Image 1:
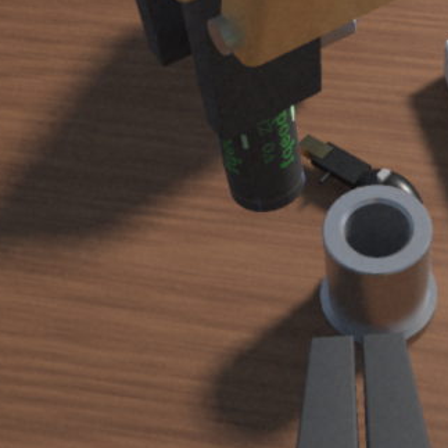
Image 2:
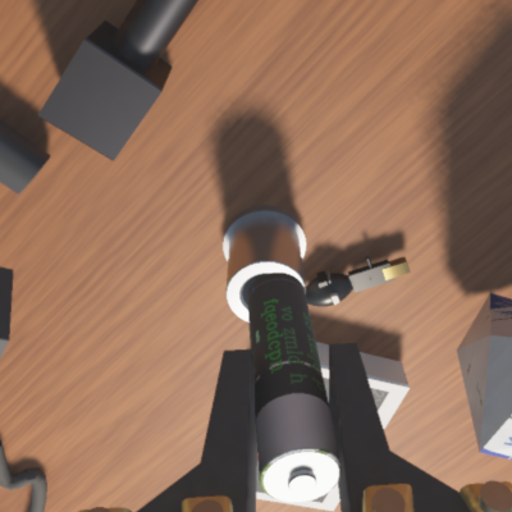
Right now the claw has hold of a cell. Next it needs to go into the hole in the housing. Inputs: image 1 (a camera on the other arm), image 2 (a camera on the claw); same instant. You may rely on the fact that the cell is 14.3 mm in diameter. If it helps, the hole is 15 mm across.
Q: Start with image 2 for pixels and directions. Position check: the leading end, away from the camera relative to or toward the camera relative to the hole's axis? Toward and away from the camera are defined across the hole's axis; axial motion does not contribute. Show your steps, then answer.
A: Image 2: leading end at [276, 294], hole at [266, 294]
Image 1: leading end at [267, 184], hole at [377, 227]
Let g be the gap along the axis, d the offset away from image 2's camera, and s the offset to the right in image 2
s ≈ 2.7 mm
In image 2 it looks 0.1 mm out along the axis: 0.62 g + 0.79 d - 0.01 s = 0.1
In image 1 it looks -20.7 mm across the axis (right is positive): 0.83 d - 0.55 s = -20.7
Solving: g = 29.7 mm, d = -23.2 mm
Final answer: toward
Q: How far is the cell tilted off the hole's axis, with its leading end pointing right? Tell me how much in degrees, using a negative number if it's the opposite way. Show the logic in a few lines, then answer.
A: Leading end at [276, 294]
50 mm back along its center line: [301, 477]
If it were straight, that would be at [286, 479]
The difference has a component of 15.4 px right
At about 5.89 px/mm, that's 15.4 / 5.89 = 2.6 mm
Its tail end leans asin(2.6 / 50) = 3° that way, so its leading end points left
Final answer: -3
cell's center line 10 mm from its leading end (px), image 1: [260, 148]
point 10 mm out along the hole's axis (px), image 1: [376, 200]
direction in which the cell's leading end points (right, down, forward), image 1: [0.05, 0.72, 0.69]
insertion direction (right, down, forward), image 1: [0.02, 0.69, 0.72]
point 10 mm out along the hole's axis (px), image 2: [266, 315]
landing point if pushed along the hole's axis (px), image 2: [272, 230]
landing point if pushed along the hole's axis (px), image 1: [282, 270]
